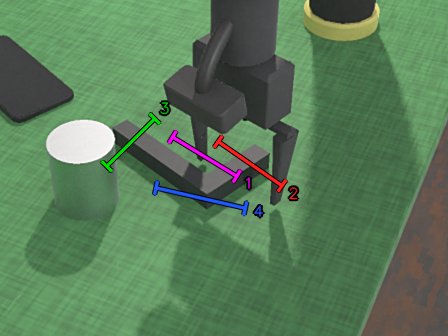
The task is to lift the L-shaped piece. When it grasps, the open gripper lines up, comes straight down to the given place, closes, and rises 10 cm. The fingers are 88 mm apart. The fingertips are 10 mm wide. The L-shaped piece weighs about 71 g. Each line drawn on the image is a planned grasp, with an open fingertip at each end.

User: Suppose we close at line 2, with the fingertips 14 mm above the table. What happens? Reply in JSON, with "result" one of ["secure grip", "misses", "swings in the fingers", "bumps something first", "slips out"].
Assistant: {"result": "secure grip"}
